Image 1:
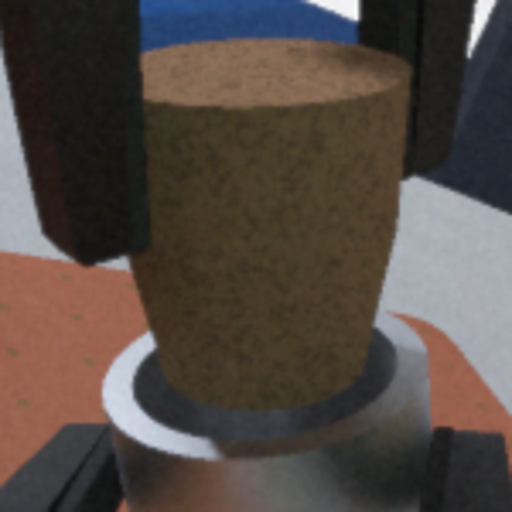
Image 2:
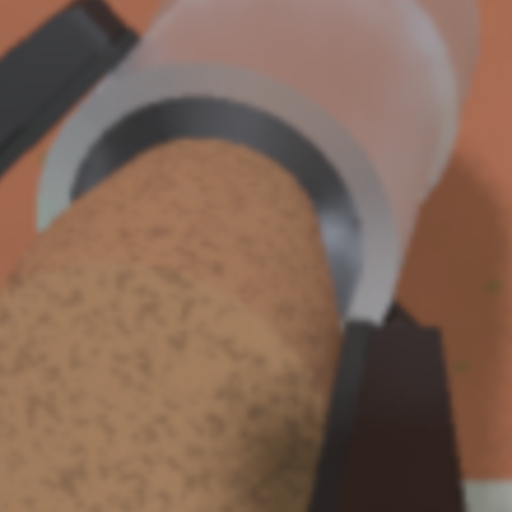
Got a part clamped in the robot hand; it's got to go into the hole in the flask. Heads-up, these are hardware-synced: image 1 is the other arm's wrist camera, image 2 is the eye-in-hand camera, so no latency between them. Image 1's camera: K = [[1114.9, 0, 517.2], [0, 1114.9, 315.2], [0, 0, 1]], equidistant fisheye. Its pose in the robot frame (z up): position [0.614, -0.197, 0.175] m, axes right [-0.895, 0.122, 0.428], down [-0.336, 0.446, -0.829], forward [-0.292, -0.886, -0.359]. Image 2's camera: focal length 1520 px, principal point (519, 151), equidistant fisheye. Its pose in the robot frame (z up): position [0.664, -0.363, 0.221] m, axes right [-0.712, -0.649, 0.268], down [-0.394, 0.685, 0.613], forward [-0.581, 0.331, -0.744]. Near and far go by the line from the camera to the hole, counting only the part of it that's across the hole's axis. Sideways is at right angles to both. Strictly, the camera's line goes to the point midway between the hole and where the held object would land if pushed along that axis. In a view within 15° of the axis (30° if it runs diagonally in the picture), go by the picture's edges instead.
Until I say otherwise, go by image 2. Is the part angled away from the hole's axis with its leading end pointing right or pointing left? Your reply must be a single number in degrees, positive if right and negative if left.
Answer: -4
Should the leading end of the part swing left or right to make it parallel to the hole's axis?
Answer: right
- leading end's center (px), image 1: (263, 360)
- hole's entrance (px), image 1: (264, 367)
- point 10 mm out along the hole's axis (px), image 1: (253, 277)
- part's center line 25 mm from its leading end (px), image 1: (256, 119)
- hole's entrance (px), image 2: (212, 240)
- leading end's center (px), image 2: (210, 245)
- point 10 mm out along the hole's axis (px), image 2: (182, 291)
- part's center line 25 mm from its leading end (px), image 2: (150, 399)
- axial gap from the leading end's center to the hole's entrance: 0.8 mm
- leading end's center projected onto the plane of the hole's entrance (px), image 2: (212, 241)
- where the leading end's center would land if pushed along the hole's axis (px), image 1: (264, 367)
